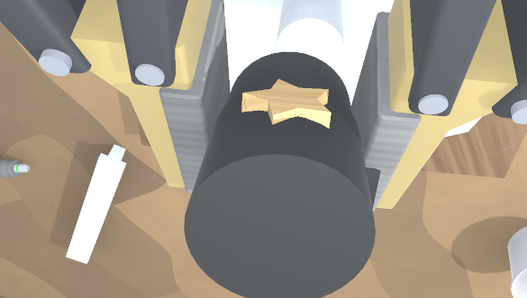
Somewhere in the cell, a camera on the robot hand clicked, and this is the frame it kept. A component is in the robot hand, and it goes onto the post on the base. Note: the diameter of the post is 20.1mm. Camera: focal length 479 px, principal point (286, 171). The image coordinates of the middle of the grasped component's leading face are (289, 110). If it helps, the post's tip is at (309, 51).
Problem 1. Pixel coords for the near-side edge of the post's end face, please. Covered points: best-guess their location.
(312, 18)
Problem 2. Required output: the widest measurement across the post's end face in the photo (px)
69 px
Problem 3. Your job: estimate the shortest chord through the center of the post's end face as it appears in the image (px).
64 px
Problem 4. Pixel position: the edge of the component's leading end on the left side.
(228, 106)
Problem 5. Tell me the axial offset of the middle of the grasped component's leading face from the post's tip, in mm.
26.6 mm
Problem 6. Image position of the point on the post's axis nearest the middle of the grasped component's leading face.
(307, 100)
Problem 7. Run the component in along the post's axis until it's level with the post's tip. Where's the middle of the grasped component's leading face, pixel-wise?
(294, 61)
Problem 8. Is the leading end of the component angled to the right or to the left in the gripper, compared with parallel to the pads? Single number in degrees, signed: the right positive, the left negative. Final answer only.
-1
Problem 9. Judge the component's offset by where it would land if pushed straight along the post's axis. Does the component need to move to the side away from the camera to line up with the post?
No
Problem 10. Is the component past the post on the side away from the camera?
Yes
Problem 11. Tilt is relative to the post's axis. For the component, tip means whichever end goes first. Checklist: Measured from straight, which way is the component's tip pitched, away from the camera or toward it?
The tip is pitched 8° away from the camera.
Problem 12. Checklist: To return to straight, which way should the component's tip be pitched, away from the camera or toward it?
The tip should be pitched 8° toward the camera.
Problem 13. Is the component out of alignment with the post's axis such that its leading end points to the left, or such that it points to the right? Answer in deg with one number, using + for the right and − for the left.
-1
